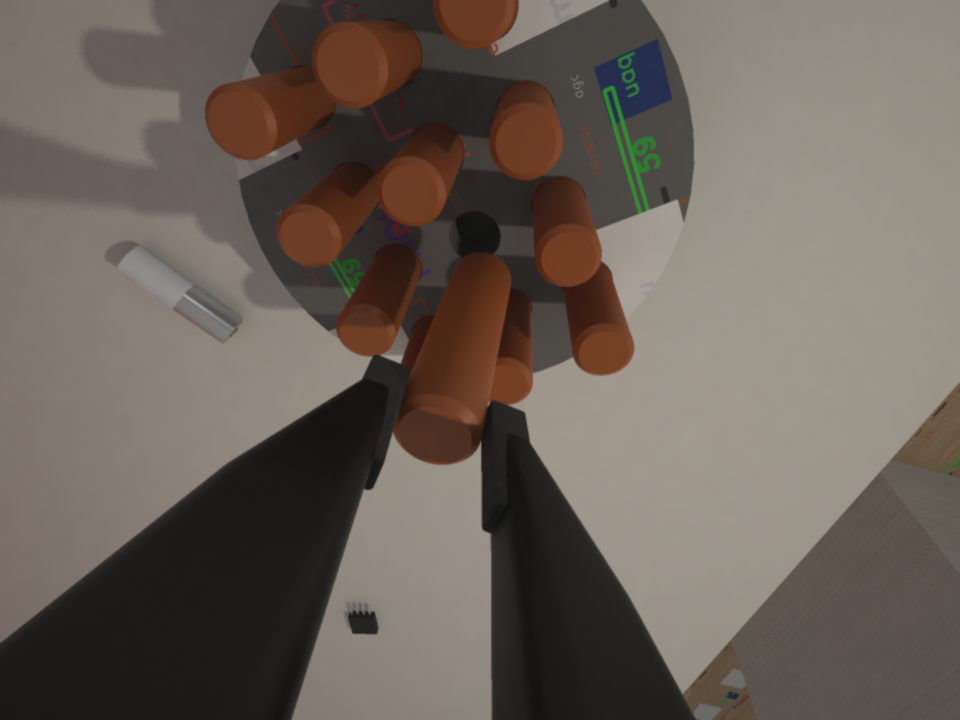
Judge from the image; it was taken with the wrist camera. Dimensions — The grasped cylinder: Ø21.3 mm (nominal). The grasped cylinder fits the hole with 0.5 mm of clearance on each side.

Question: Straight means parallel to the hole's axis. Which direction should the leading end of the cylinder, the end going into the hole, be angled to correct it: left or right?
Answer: left
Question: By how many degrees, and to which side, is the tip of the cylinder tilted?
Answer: 3° to the right
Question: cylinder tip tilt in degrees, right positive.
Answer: 3
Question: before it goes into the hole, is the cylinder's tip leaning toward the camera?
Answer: yes
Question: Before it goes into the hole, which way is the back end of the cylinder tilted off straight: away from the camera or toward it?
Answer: The back end is tilted 2° away from the camera.
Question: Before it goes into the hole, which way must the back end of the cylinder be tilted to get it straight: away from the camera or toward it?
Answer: The back end must be tilted 2° toward the camera.
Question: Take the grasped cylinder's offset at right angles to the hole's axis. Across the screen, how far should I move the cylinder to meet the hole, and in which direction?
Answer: 6.0 mm to the left
